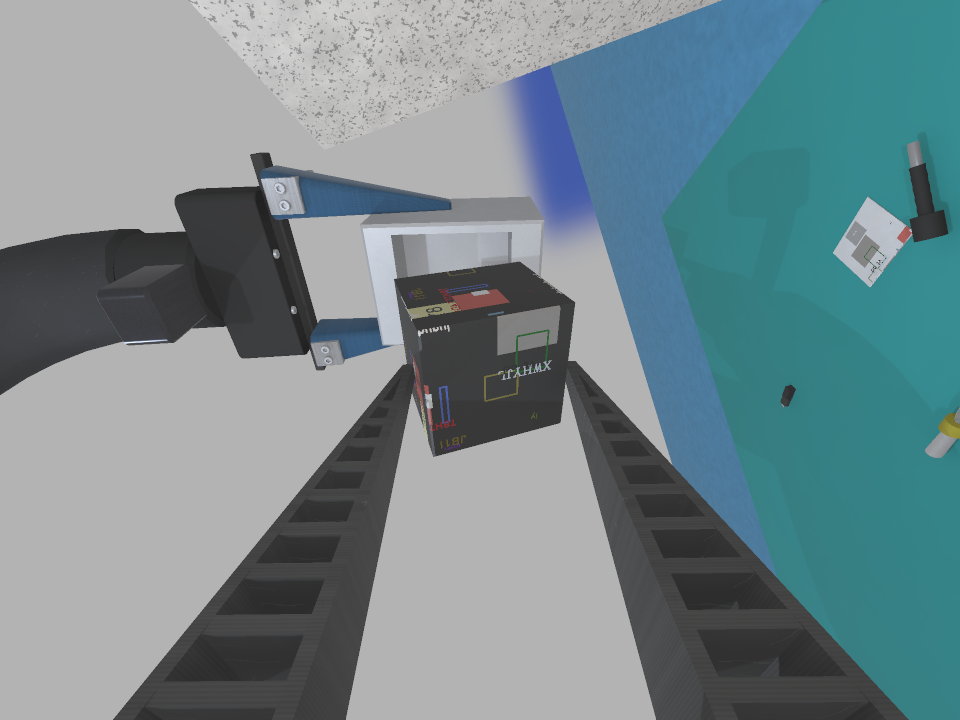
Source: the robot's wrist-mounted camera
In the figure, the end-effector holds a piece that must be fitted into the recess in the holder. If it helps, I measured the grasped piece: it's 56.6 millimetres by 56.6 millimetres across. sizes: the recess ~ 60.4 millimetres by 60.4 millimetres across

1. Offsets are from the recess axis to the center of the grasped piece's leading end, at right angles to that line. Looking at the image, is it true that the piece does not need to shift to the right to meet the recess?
Yes
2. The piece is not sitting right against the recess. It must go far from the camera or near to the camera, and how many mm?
Near to the camera, by 4 mm.
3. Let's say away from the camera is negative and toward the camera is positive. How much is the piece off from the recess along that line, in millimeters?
-4 mm
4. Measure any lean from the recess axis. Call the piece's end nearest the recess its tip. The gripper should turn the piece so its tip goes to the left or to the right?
So the tip goes to the right.
